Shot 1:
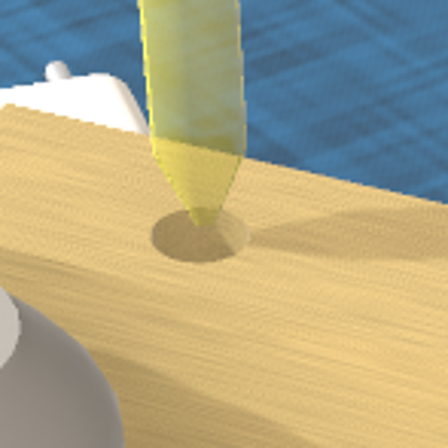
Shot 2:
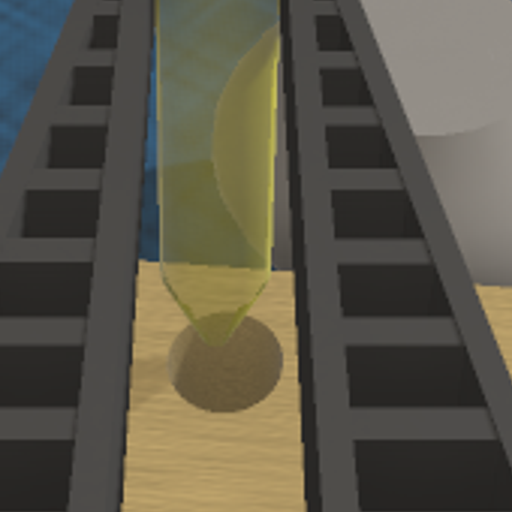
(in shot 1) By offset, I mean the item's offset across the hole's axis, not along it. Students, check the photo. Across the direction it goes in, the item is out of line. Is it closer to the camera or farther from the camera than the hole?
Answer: Closer
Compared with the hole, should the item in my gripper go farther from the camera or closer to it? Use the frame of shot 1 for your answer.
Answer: It should go farther from the camera.
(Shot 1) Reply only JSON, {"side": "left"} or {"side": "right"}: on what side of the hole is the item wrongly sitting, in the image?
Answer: {"side": "right"}
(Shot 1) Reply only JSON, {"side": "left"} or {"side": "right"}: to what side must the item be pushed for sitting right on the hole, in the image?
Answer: {"side": "left"}
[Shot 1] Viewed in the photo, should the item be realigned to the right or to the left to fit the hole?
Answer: Left
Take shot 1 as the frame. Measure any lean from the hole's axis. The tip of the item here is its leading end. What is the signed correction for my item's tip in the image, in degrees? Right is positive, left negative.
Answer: -3°
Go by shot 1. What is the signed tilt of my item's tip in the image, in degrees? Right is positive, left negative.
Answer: 3°
